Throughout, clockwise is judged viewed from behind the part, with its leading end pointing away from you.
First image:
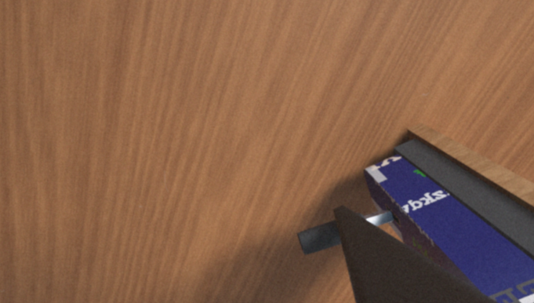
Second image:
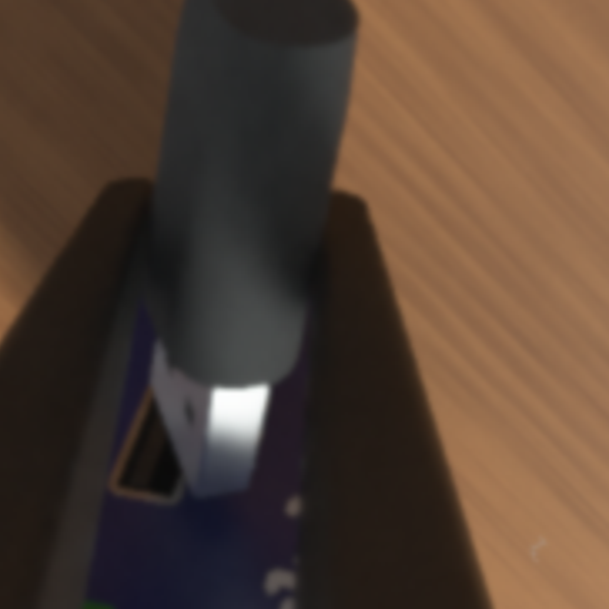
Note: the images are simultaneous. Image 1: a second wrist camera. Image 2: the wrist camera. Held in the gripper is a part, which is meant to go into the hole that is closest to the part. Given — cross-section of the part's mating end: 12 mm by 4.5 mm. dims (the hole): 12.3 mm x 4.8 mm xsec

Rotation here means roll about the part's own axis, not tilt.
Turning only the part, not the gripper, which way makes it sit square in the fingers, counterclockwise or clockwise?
Clockwise
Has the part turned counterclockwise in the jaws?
Yes
